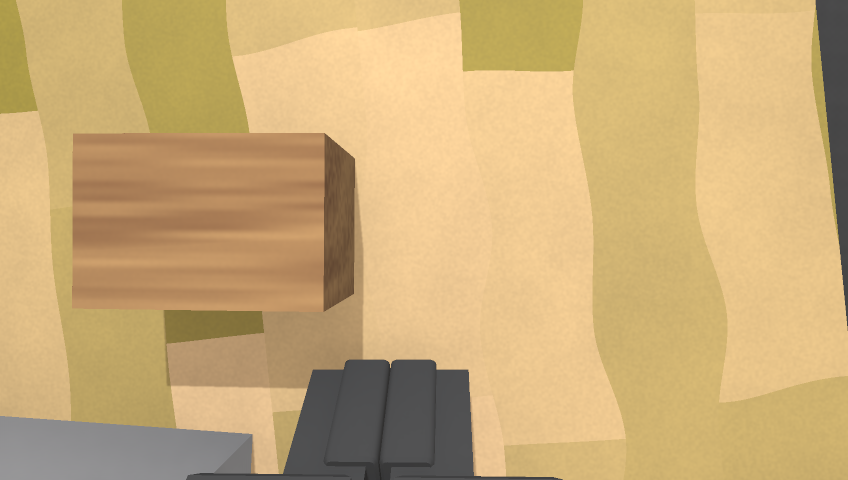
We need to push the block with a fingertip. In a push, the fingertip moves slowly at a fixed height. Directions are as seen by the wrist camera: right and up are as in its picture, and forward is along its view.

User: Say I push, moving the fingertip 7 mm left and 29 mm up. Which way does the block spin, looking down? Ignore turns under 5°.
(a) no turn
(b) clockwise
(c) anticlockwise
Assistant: c

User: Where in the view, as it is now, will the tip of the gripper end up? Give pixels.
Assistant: (356, 234)

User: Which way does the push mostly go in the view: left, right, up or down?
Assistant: up

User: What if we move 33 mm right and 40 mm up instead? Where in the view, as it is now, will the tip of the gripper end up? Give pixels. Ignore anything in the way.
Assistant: (580, 171)
